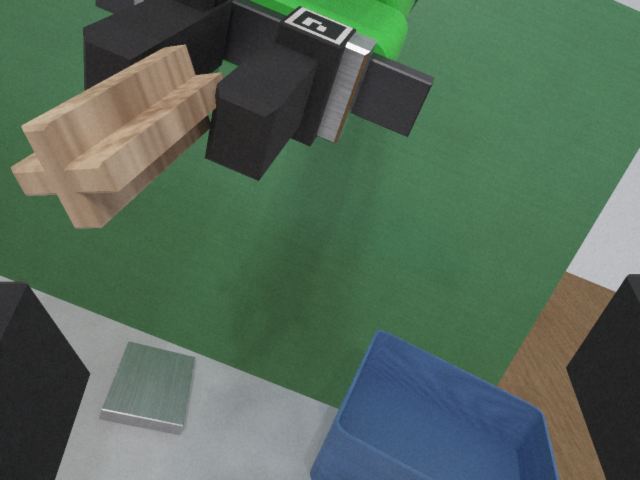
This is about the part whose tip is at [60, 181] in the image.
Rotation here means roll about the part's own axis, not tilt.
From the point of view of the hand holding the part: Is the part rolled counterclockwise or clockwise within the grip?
clockwise
